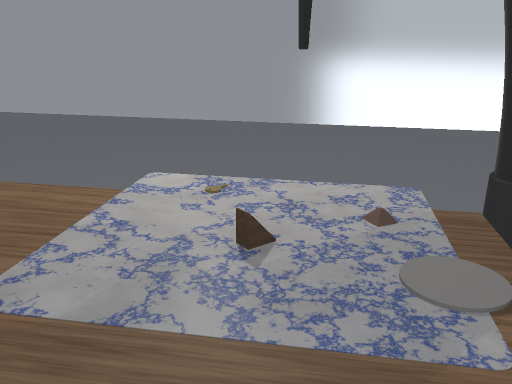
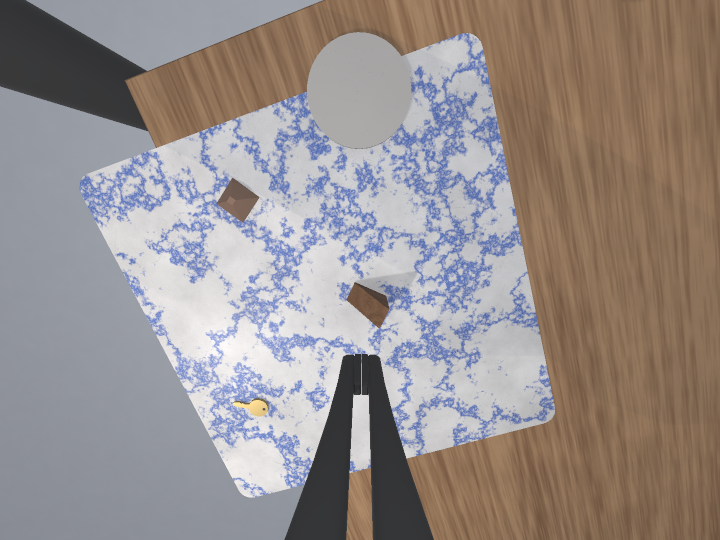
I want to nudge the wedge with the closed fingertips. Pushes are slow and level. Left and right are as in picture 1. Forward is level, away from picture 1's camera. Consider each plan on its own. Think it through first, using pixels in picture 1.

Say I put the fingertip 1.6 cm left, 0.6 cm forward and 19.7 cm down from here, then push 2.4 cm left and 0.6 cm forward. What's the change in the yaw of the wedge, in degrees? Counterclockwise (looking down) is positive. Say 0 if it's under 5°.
Center of mass: [252, 231]
Path: [280, 239] to [257, 237]
Looking along the push, its line passes 0.1 cm left of the center of mass.
The fingertip meets that side 39° from head-on, so it slides along it, and the force ends up right of the center of mass.
That turns it counterclockwise.
Answer: 23

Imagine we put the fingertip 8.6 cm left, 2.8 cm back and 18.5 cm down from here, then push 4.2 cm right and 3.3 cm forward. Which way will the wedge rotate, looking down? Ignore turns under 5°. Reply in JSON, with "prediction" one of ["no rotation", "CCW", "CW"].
Center of mass: [252, 231]
Path: [212, 241] to [254, 229]
Looking along the push, its line passes 0.9 cm right of the center of mass.
Pushing on the right turns it counterclockwise.
Answer: {"prediction": "CCW"}

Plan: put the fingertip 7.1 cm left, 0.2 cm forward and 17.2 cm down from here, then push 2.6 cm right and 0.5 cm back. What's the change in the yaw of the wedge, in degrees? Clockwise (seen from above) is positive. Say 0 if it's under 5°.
Center of mass: [252, 231]
Path: [229, 219] to [253, 221]
Looking along the push, its line passes 1.6 cm right of the center of mass.
Pushing on the right turns it counterclockwise.
Answer: -28

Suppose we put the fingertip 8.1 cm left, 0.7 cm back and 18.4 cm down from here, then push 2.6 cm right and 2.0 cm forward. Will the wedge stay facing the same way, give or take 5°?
Center of mass: [252, 231]
Path: [218, 233] to [244, 226]
Looking along the push, its line passes 0.5 cm left of the center of mass.
Pushing on the left turns it clockwise.
Answer: No.
